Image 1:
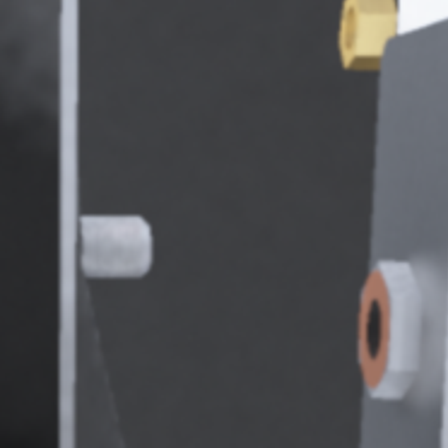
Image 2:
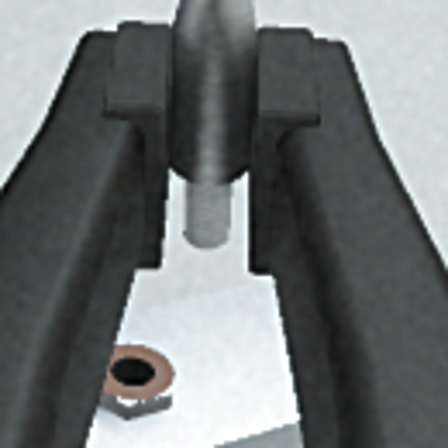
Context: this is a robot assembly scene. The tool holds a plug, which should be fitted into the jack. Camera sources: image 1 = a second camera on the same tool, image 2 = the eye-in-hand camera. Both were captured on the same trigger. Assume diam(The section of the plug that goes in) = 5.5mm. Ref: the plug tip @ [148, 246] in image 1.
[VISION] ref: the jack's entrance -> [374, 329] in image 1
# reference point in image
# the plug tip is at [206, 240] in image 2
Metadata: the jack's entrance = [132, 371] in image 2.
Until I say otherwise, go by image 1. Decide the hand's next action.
Tilt the plug's tail end 3.5° up in the image, pivoting on its tip. Move the plug 6.4 mm down in the image and 3.1 mm farther from the camera. Then slide it straight in.
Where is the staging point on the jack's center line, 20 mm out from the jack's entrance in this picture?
[155, 316]
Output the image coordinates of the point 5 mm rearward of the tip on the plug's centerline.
[93, 247]
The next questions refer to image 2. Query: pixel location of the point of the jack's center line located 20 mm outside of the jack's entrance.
[145, 247]
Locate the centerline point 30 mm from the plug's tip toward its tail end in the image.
[215, 15]
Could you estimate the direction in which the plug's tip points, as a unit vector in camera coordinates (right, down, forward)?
[0.01, 0.87, 0.49]
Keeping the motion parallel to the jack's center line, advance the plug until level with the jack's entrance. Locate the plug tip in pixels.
[188, 373]
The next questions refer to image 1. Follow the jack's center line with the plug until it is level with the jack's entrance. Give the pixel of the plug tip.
[386, 259]
